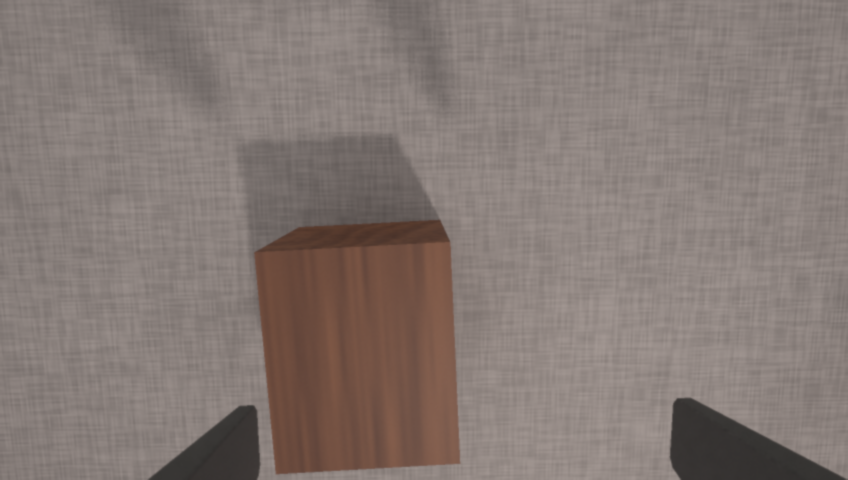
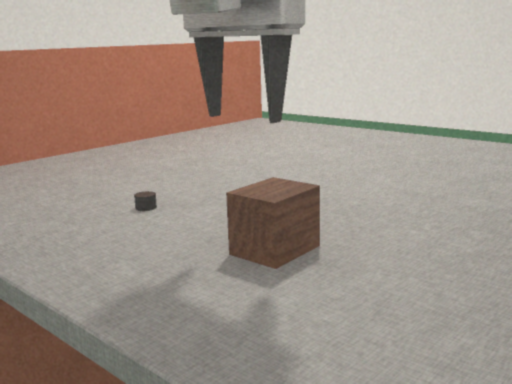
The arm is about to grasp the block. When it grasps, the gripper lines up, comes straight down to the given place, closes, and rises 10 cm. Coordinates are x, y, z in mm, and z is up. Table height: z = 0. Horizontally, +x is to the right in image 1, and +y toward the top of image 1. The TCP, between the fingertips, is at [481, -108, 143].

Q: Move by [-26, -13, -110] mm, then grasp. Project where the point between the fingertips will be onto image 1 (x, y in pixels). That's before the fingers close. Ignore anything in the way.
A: [376, 329]

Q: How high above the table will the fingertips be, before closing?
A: 33 mm

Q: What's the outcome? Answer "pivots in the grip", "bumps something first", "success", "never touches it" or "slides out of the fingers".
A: success

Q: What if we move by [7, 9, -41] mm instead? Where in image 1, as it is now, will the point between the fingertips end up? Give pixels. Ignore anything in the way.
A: [479, 328]

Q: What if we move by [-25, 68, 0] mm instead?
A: [337, 88]
